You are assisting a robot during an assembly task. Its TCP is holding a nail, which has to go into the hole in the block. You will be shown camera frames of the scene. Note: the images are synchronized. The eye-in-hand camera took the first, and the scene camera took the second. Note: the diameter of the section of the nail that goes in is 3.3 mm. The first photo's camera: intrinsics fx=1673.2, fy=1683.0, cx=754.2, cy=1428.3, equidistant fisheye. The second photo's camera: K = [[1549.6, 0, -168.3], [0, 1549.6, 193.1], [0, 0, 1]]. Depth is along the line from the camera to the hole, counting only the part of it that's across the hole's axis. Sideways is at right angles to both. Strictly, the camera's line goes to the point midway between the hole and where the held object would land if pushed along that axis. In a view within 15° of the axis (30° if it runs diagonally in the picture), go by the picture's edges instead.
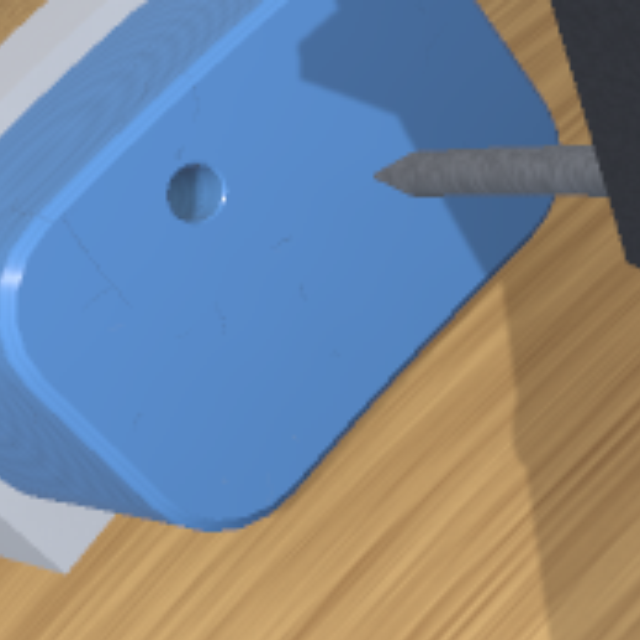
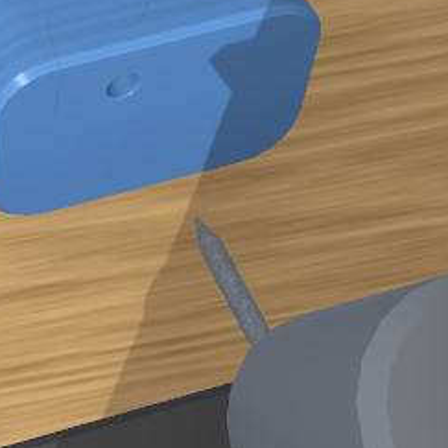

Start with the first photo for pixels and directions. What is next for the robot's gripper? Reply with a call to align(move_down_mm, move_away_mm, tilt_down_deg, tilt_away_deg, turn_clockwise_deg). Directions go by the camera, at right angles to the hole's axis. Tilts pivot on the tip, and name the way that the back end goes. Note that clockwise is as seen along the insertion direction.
align(0.0, 0.0, -1, 0, 0)
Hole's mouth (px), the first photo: (197, 192)
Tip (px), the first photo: (376, 176)
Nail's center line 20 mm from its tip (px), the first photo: (557, 170)
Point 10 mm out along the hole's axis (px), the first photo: (257, 186)
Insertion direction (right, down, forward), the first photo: [-0.71, -0.50, 0.50]
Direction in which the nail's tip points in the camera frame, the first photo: [-0.71, -0.51, 0.49]
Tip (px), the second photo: (196, 218)
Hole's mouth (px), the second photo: (123, 86)
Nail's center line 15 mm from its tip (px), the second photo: (241, 302)
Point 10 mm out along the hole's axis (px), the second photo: (149, 133)
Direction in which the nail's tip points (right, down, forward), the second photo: [-0.26, -0.75, 0.61]
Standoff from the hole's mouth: 26.8 mm
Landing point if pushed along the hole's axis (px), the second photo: (123, 86)
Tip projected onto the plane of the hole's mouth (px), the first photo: (197, 193)
